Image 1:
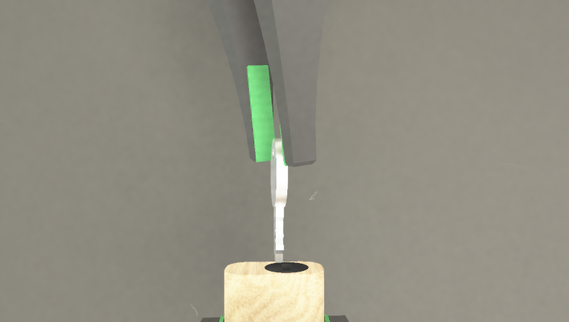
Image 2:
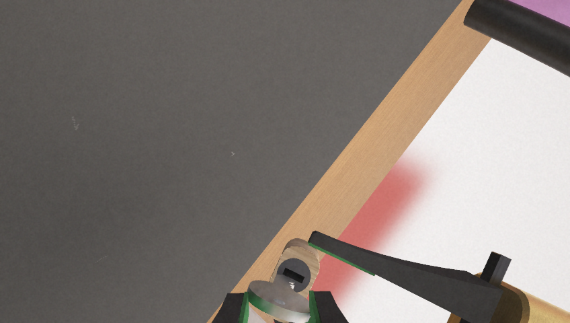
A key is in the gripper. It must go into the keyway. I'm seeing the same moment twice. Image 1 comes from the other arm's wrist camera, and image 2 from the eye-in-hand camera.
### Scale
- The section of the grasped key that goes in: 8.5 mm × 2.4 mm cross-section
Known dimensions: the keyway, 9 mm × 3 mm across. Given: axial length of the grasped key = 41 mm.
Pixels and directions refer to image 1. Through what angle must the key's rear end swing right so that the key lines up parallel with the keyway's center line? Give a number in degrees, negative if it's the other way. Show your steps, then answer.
Leading end at (278, 261)
30 mm back along its center line: (278, 171)
If it were straight, that would be at (278, 171)
The difference has a component of 0.0 px left
At about 2.97 px/mm, that's 0.0 / 2.97 = 0.0 mm
Its rear end leans asin(0.0 / 30) = 0° that way
=> 0
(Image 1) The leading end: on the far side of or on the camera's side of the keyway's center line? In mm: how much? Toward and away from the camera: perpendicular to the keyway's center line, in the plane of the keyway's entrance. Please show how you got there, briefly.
Image 1: leading end at (278, 261), keyway at (286, 267)
Image 2: leading end at (285, 279), keyway at (293, 275)
Let g be the gap along the axis, d the offset away from image 1's camera, and s the offset to the right in image 1
s ≈ -2.6 mm
In image 1 it looks 1.8 mm out along the axis: 0.97 g + 0.24 d = 1.8
In image 2 it looks -3.1 mm across the axis (right is positive): -0.97 d + 0.25 s = -3.1
Solving: g = 1.2 mm, d = 2.5 mm
=> far side, 2.5 mm
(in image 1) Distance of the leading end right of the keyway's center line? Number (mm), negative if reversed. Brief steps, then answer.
Leading end at (278, 261), keyway at (286, 267)
Gap along the axis ≈ 1.3 mm
Pushed straight in, it lands at (278, 265)
Its miss has a component of 7.8 px left
Scale that way ≈ 3.02 px/mm
Offset = 7.8 / 3.02 = 2.6 mm
=> -2.6
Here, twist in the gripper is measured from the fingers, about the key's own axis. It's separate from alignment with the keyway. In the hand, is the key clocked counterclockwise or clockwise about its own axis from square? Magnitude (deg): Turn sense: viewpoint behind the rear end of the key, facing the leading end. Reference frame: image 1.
clockwise, 21°
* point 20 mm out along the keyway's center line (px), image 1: (286, 206)
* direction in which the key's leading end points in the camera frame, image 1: [0.00, 1.00, -0.03]
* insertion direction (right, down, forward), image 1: [0.00, 1.00, -0.03]
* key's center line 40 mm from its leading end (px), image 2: (276, 310)
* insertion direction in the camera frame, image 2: [0.06, 0.05, 1.00]
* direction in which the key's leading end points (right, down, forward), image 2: [0.06, 0.05, 1.00]
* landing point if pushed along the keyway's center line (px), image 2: (285, 278)
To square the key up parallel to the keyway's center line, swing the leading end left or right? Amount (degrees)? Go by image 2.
0°
